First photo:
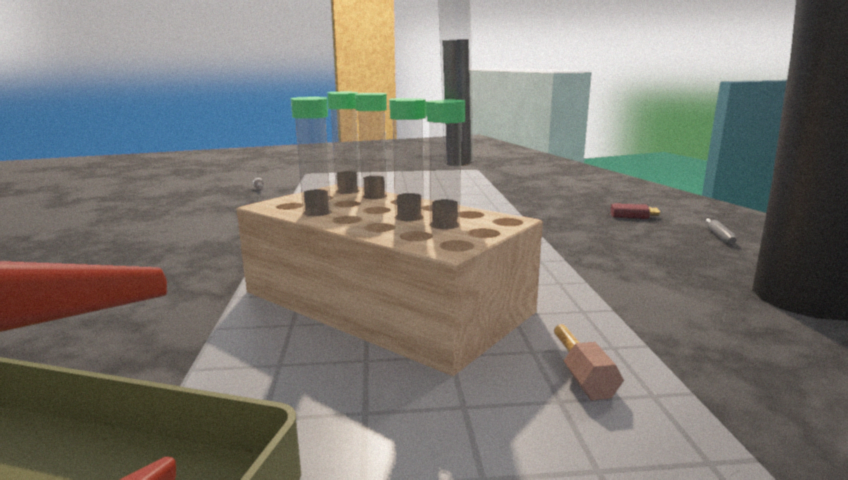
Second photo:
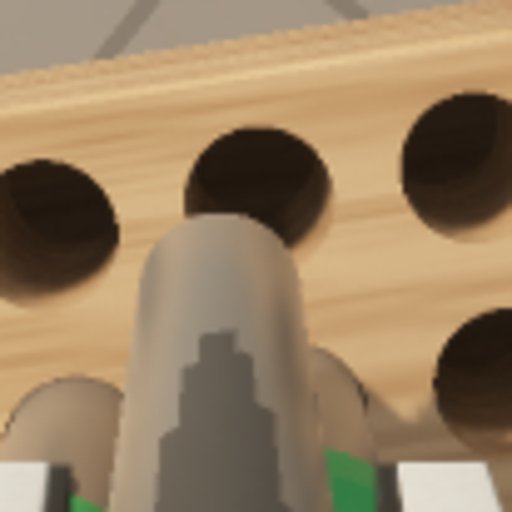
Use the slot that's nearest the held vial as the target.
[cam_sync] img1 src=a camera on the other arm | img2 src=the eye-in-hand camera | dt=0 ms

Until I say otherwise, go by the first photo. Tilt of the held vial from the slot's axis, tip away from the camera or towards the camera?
away

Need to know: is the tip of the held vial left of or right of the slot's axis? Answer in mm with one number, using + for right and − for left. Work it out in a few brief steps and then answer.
Tip at (459, 163), slot at (469, 214)
Gap along the axis ≈ 29.6 mm
Pushed straight in, it lands at (458, 214)
Its miss has a component of 11.5 px left
Scale that way ≈ 1.76 px/mm
Offset = 11.5 / 1.76 = 6.5 mm
Final answer: -6.5
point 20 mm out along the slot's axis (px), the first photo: (470, 180)
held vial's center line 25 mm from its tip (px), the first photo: (457, 117)
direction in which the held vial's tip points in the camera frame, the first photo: [0.05, 0.93, 0.36]
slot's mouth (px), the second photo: (259, 201)
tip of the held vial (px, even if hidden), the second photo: (219, 290)
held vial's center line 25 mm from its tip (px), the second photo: (220, 357)
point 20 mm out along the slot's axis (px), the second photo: (262, 227)
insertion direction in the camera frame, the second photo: [0.00, 0.01, 1.00]
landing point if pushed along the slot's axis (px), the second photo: (219, 245)
